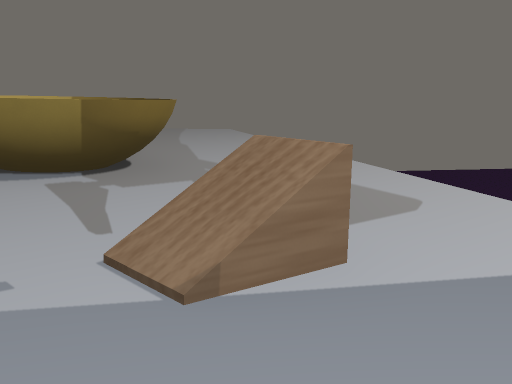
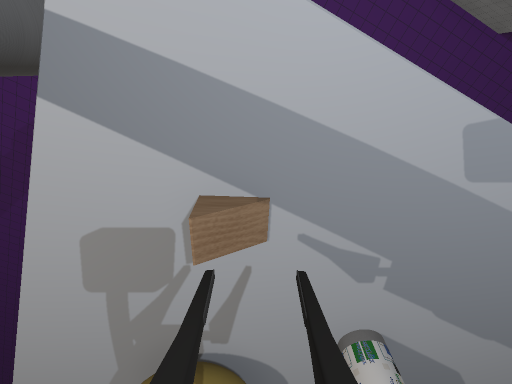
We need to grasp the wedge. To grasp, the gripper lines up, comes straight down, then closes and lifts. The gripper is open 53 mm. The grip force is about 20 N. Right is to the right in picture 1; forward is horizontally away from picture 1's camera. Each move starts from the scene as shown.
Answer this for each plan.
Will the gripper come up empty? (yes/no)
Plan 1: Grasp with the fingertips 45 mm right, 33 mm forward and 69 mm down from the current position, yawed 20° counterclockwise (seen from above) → yes
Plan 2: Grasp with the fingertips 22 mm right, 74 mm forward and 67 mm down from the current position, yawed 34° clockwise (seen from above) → yes
